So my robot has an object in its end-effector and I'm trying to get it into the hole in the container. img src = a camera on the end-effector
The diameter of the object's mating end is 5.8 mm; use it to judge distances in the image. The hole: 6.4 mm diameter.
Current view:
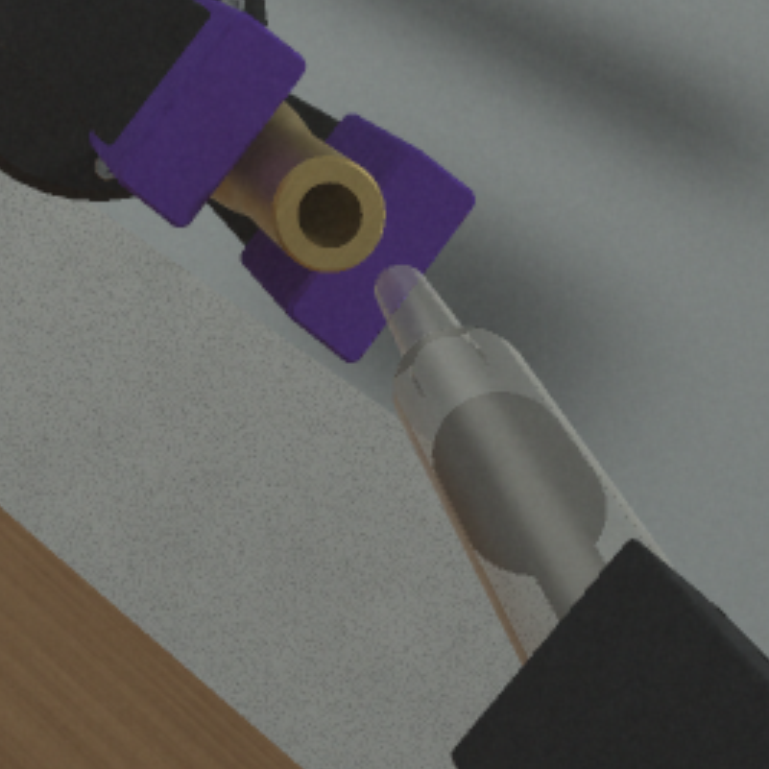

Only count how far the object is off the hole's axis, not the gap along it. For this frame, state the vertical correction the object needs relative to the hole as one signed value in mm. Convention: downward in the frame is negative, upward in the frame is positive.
+3 mm
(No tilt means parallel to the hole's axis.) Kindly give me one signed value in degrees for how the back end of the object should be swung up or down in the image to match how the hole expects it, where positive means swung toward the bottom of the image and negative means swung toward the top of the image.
-7°
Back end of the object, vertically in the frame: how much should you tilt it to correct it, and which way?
7°, up
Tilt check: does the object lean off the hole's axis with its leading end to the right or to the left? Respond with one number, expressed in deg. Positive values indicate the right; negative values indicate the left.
+7
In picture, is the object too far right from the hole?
Yes
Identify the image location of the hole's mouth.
[329, 215]
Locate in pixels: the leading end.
[401, 290]
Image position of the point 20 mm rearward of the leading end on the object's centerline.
[474, 411]
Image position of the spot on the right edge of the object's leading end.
[428, 291]
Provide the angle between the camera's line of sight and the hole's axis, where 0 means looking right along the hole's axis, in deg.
23°
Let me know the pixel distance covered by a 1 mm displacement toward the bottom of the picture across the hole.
10.4
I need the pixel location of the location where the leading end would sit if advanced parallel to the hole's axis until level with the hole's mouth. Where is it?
[353, 250]
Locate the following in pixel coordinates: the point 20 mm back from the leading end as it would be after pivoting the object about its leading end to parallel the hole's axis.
[506, 377]
